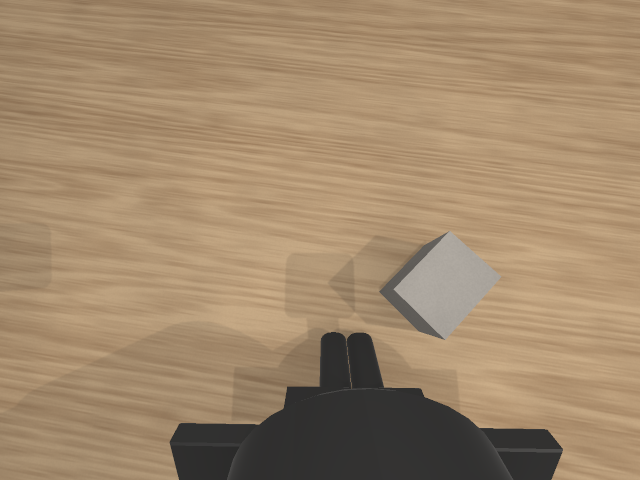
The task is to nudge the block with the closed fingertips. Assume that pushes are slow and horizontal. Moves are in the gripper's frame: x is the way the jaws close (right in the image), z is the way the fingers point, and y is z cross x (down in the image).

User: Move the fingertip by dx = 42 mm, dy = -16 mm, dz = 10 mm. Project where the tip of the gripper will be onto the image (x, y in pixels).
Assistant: [432, 298]

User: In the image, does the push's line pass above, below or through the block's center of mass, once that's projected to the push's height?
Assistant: Below it

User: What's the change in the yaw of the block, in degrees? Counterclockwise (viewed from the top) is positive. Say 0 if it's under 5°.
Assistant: 45

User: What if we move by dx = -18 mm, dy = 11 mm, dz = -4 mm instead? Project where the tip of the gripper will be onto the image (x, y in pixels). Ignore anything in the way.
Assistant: [307, 364]

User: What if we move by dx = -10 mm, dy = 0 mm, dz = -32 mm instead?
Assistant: [323, 400]
